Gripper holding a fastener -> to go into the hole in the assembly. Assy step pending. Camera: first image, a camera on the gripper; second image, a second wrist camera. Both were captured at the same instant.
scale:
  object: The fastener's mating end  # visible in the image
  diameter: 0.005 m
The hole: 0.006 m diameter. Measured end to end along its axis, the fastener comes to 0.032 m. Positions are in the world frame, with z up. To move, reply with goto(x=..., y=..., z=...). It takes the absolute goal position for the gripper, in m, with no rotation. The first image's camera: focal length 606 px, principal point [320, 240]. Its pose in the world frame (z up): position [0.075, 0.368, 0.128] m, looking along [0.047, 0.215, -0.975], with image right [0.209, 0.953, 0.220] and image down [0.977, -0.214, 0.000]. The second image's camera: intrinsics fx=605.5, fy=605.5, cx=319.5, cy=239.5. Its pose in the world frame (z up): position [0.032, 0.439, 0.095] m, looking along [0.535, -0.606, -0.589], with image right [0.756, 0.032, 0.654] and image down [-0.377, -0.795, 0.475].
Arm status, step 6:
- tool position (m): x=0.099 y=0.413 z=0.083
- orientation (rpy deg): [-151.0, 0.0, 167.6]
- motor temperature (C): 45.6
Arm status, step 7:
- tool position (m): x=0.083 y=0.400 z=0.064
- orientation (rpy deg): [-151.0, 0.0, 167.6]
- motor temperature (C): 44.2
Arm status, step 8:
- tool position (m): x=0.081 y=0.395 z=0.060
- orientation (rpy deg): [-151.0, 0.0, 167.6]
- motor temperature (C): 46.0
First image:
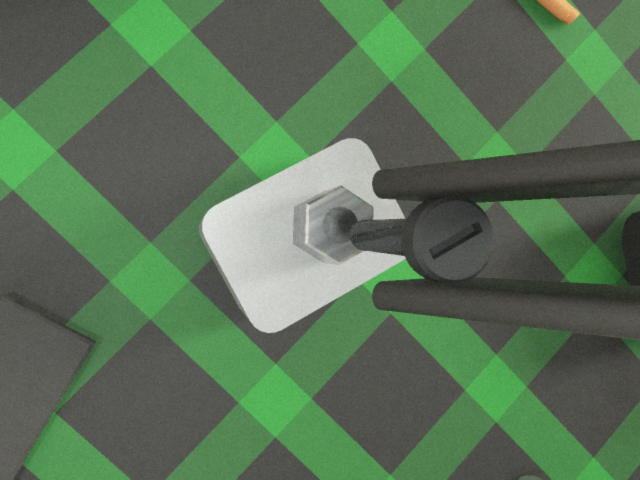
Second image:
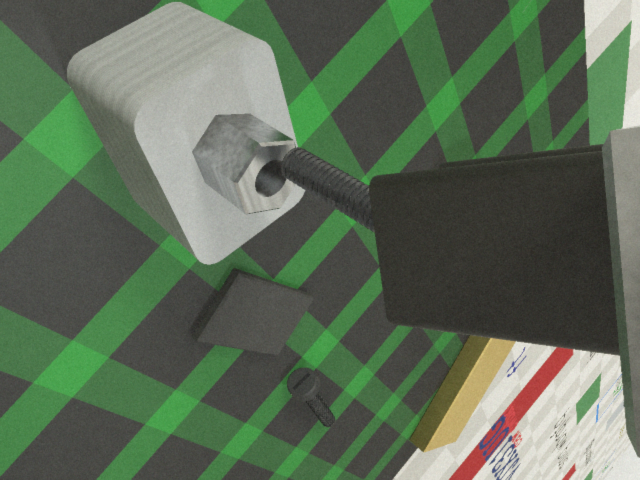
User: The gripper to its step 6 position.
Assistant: goto(x=0.099, y=0.413, z=0.083)
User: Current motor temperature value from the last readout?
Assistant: 46.0 C
